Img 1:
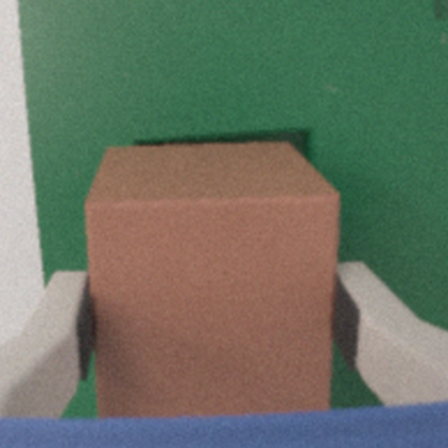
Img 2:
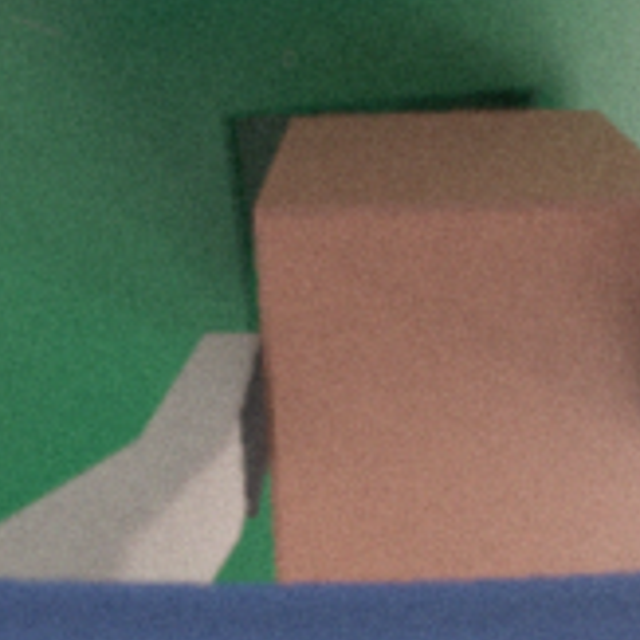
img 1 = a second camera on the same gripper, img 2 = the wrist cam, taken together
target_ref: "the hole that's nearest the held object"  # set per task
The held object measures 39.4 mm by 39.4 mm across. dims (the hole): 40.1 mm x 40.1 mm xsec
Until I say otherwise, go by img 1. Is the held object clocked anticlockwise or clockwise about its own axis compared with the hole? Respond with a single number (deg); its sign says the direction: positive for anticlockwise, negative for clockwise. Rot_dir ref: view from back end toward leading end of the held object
-3.0
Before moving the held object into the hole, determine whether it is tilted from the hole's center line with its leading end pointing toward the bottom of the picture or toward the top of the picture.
Up
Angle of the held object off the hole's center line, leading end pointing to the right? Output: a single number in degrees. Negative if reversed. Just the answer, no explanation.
-3.3
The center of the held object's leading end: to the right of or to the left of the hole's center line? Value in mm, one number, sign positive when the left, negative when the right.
7.0
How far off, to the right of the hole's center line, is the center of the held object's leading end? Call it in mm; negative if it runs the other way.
-7.0
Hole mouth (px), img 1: [230, 224]
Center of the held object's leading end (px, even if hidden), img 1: [199, 231]
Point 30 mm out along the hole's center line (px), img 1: [234, 251]
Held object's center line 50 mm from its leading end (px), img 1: [214, 317]
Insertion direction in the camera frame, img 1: [0.10, -0.13, 0.99]
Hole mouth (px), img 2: [392, 248]
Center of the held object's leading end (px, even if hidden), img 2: [449, 260]
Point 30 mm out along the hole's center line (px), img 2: [409, 341]
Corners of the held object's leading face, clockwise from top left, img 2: [299, 122], [591, 114], [588, 388], [312, 396]
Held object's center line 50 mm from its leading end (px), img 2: [474, 404]
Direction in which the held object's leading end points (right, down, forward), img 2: [0.04, -0.22, 0.97]
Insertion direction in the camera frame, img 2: [-0.02, -0.31, 0.95]
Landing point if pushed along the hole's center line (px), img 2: [444, 243]
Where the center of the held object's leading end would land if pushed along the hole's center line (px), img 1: [199, 226]
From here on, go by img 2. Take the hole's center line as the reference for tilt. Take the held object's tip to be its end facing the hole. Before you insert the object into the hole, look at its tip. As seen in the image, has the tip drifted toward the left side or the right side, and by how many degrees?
The right side, 2.0 degrees
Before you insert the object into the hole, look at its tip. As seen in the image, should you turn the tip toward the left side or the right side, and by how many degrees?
The left side, 2.0 degrees
